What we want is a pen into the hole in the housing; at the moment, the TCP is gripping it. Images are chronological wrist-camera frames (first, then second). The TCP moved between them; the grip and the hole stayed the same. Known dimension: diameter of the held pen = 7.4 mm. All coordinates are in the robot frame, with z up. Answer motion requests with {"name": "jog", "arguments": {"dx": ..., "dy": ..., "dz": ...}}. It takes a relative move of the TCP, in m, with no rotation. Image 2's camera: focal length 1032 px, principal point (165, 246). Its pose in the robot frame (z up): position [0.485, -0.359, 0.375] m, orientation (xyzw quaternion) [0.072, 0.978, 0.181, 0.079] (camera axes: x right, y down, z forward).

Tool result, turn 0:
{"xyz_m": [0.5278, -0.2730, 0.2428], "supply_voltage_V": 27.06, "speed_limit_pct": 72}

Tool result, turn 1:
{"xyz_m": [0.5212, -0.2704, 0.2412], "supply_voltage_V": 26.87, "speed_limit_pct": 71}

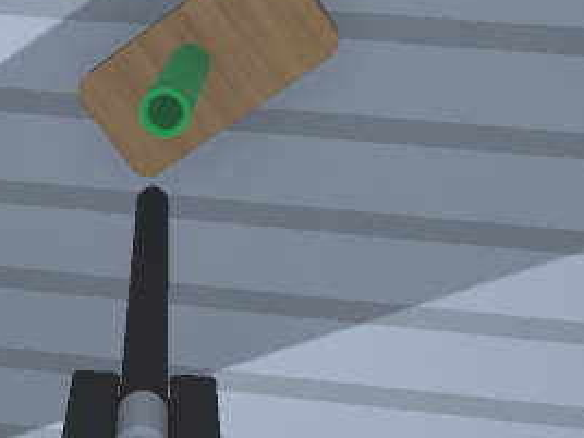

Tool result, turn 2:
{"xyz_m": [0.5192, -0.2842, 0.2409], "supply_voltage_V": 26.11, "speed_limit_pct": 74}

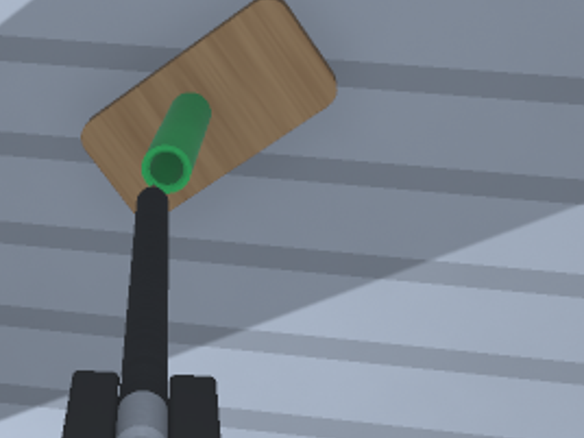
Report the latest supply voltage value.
26.11 V
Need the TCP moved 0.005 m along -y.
{"name": "jog", "arguments": {"dx": 0.0000, "dy": -0.0050, "dz": 0.0000}}
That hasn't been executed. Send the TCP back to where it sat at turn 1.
{"name": "jog", "arguments": {"dx": 0.0020, "dy": 0.0138, "dz": 0.0003}}
